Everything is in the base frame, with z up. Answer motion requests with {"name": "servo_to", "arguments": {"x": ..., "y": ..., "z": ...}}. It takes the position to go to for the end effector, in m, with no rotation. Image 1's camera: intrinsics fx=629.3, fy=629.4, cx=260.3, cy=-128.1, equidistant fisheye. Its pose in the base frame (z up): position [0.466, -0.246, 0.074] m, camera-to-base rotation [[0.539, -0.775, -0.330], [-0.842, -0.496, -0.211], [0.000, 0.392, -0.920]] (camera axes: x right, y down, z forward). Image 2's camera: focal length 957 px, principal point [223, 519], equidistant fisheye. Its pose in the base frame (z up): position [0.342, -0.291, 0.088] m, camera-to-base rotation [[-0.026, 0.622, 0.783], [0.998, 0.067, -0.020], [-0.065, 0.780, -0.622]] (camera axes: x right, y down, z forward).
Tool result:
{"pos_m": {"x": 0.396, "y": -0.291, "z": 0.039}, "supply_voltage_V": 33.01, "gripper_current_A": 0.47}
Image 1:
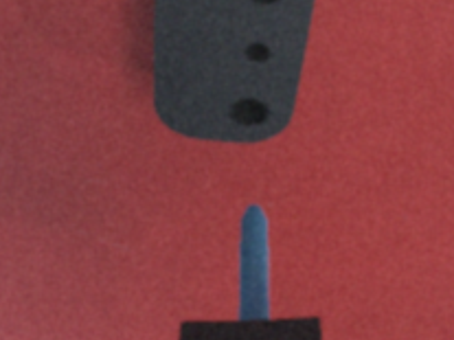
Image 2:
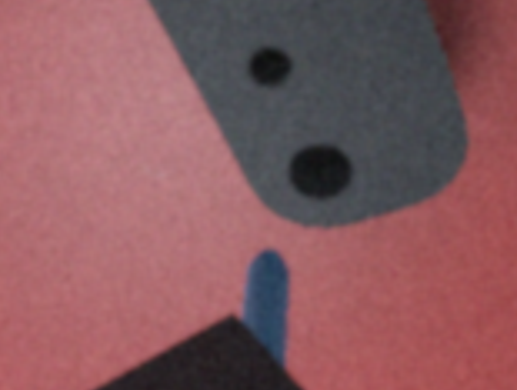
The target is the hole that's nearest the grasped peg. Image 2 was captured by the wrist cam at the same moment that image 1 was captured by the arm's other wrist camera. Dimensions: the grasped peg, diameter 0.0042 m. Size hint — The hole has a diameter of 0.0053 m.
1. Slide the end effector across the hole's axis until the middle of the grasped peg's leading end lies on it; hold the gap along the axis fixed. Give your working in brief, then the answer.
Now at {"x": 0.396, "y": -0.291, "z": 0.039}
Move by {"x": -0.001, "y": -0.001, "z": 0.000}
x: 0.396 - 0.001 = 0.395
y: -0.291 - 0.001 = -0.292
z: 0.039 + 0.000 = 0.039
=> {"name": "servo_to", "arguments": {"x": 0.395, "y": -0.292, "z": 0.039}}

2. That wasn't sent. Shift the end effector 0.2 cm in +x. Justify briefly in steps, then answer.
Now at {"x": 0.396, "y": -0.291, "z": 0.039}
Move by {"x": 0.002, "y": 0.000, "z": 0.000}
x: 0.396 + 0.002 = 0.398
y: -0.291 + 0.000 = -0.291
z: 0.039 + 0.000 = 0.039
=> {"name": "servo_to", "arguments": {"x": 0.398, "y": -0.291, "z": 0.039}}
